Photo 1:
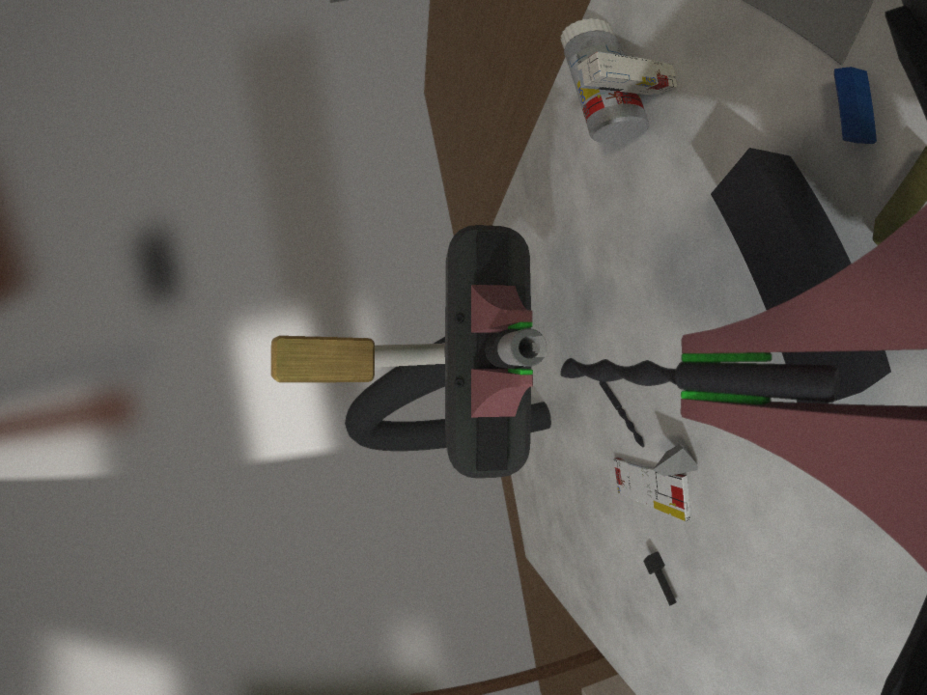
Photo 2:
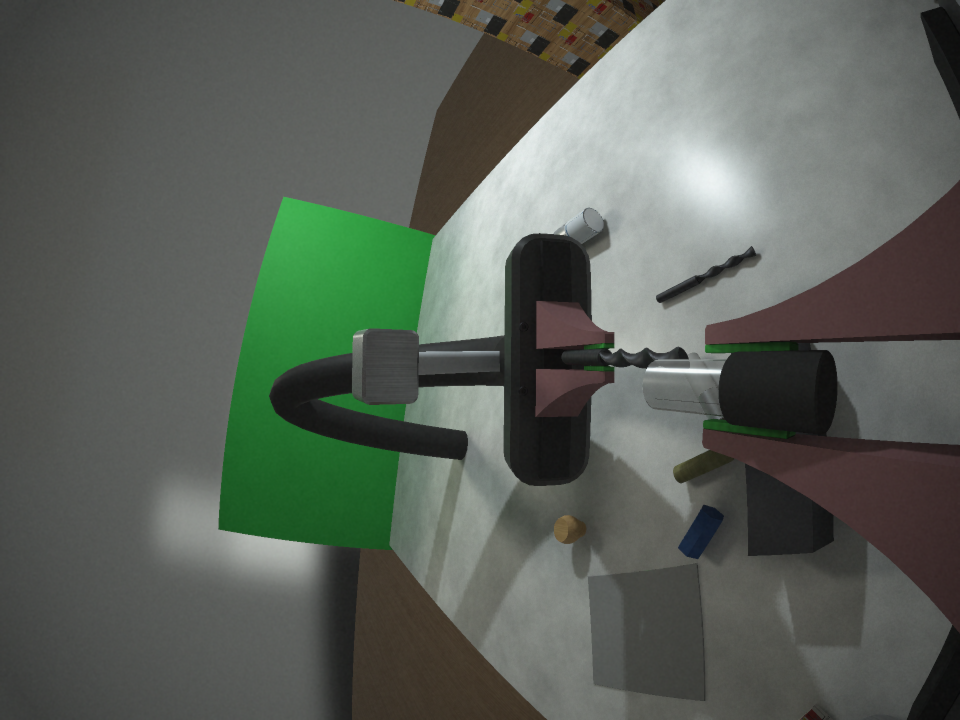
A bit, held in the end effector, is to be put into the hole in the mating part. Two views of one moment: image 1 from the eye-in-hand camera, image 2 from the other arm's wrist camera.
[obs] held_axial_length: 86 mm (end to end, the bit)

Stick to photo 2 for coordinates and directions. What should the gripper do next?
Swing the bit's tail end 16° closer to the camera, pivoting on its leading end. Move the bit 0.68 cm down in the image and 1.21 cm closer to the camera. Then guide it straight in.
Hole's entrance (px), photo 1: (529, 347)
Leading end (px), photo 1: (565, 367)
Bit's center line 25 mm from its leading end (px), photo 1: (618, 371)
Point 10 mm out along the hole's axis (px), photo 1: (538, 346)
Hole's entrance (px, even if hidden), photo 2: (657, 384)
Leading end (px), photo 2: (684, 358)
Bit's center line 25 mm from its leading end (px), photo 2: (637, 357)
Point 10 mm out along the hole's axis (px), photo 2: (629, 383)
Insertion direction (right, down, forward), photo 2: [0.43, -0.01, -0.90]
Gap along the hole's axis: 0.07 cm
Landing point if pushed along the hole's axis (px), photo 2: (686, 358)
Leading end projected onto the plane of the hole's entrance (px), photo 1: (564, 367)

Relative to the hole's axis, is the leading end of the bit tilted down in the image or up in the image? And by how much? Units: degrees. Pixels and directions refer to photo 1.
1° up

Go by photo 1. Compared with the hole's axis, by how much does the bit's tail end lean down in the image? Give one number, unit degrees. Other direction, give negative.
+1
